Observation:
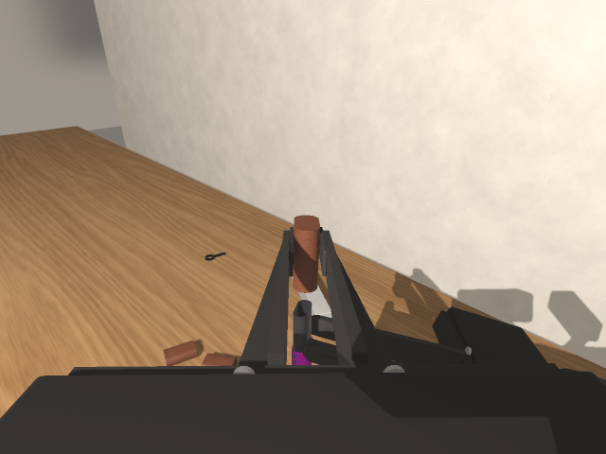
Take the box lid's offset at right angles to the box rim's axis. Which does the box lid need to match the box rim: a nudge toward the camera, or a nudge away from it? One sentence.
It needs a nudge away from the camera.
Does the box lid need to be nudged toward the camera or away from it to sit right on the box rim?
Away from it
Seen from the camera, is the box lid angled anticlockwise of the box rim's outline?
Yes
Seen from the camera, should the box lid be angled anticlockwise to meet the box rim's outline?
No
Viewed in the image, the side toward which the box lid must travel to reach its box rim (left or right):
Left
